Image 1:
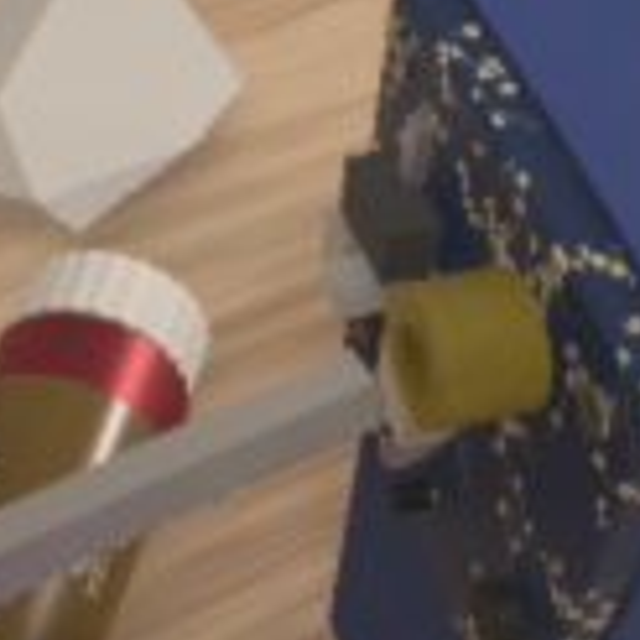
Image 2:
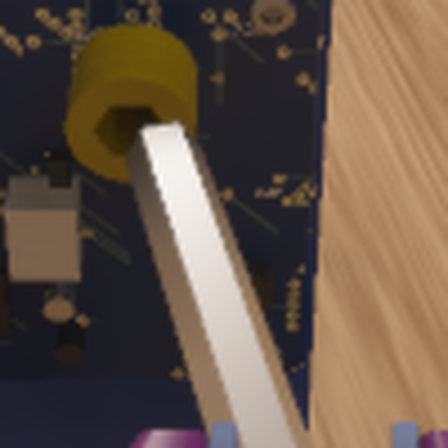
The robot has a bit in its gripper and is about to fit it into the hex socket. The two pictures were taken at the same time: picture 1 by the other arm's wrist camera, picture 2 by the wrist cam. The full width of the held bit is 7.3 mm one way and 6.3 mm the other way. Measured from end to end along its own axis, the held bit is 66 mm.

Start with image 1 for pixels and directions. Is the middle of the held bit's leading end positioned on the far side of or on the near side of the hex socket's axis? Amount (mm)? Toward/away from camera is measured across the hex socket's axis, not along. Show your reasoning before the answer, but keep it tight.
Image 1: tip at (364, 389), hex socket at (413, 360)
Image 2: tip at (161, 150), hex socket at (130, 131)
Let g be the gap along the axis, d the offset away from image 1's camera, and s the offset downward in image 1
s ≈ 1.4 mm
In image 1 it looks 4.4 mm out along the axis: 0.95 g + 0.32 d = 4.4
In image 2 it looks 3.1 mm across the axis (right is positive): -0.49 d + 0.87 s = 3.1
Solving: g = 5.9 mm, d = -3.8 mm
Final answer: near side, 3.8 mm

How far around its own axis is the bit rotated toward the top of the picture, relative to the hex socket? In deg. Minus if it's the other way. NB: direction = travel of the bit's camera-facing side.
3

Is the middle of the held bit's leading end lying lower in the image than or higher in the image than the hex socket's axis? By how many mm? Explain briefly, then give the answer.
Tip at (364, 389), hex socket at (413, 360)
Gap along the axis ≈ 5.9 mm
Pushed straight in, it lands at (431, 374)
Its miss has a component of 17.4 px toward the bottom of the picture
Scale that way ≈ 11.99 px/mm
Offset = 17.4 / 11.99 = 1.5 mm
Final answer: lower, 1.5 mm

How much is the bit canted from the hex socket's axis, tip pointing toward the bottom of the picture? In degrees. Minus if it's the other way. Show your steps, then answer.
Tip at (364, 389)
30 mm back along its center line: (35, 540)
If it were straight, that would be at (5, 478)
The difference has a component of 66.1 px toward the bottom of the picture
At about 12.93 px/mm, that's 66.1 / 12.93 = 5.1 mm
Its tail end leans asin(5.1 / 30) = 10° that way, so its tip points toward the top of the picture
Final answer: -10

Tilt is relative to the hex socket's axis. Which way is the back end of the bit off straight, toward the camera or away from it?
Toward the camera, by 8°.

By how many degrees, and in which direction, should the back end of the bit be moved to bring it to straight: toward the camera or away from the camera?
8°, away from the camera
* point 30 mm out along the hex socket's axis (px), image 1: (68, 443)
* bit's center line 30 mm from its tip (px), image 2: (234, 364)
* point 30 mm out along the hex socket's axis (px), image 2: (115, 346)
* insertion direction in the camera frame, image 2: [-0.07, -0.58, 0.81]
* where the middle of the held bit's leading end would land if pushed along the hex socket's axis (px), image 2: (163, 113)

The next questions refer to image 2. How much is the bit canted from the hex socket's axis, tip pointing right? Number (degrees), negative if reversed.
-13

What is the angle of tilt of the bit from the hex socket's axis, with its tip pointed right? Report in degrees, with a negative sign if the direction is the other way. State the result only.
-13
